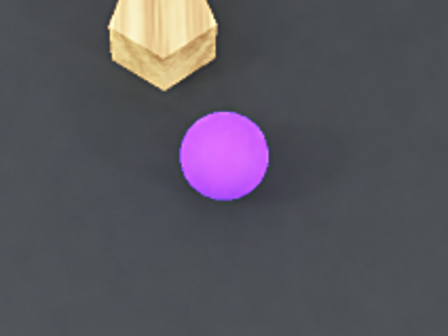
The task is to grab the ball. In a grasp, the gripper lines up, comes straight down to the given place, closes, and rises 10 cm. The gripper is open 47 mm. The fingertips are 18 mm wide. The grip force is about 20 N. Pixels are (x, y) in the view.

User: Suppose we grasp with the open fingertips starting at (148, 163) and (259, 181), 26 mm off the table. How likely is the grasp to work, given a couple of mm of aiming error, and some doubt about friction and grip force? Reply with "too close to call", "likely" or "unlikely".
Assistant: too close to call
